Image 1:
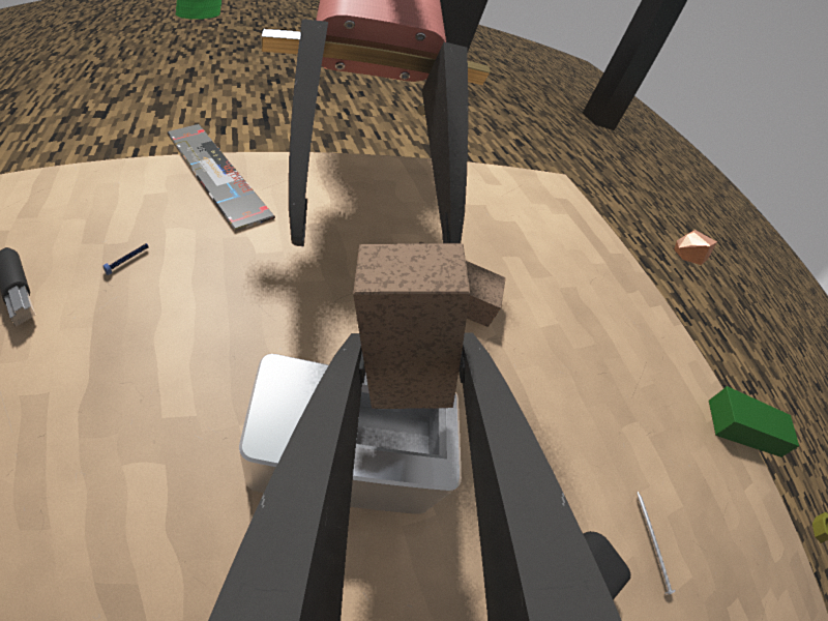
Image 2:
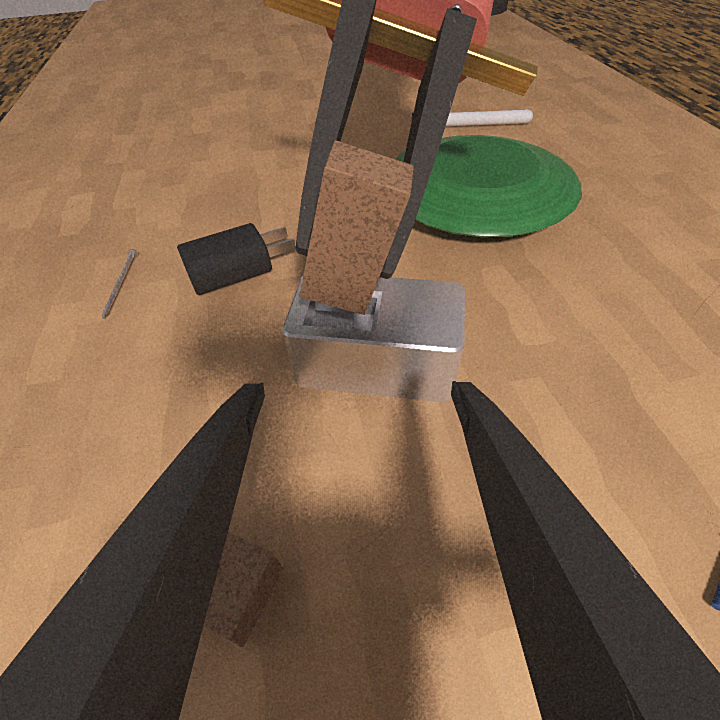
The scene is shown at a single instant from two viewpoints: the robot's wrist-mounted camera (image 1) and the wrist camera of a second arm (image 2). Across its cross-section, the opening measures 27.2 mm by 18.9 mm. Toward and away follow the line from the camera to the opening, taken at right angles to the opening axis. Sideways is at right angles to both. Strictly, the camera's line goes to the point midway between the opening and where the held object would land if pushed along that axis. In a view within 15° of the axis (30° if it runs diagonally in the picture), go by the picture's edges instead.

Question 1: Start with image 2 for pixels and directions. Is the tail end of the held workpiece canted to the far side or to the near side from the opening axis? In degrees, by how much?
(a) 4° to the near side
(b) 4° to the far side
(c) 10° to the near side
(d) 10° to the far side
a

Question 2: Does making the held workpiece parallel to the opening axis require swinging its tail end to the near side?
no

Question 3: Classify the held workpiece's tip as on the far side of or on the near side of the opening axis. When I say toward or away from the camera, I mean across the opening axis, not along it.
near side

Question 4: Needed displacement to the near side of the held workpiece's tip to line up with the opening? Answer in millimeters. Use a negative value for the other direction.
-5.5

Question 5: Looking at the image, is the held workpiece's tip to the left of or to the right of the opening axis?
left

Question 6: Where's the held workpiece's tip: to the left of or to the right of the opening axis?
left

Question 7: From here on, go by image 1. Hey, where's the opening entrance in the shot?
(401, 421)

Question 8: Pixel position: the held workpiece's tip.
(412, 386)

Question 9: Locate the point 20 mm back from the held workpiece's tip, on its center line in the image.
(412, 347)

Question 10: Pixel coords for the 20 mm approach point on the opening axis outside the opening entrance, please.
(419, 391)

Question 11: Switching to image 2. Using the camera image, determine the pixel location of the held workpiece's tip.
(335, 292)

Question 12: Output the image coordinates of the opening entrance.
(340, 307)

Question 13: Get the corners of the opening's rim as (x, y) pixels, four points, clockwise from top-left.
(312, 289), (377, 294), (370, 327), (301, 321)

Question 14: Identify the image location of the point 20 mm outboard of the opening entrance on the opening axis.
(336, 267)

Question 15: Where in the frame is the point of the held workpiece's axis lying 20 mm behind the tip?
(347, 249)

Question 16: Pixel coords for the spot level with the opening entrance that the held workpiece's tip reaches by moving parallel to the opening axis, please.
(338, 317)

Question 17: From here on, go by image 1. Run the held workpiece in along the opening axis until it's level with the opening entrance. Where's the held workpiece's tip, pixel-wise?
(400, 405)
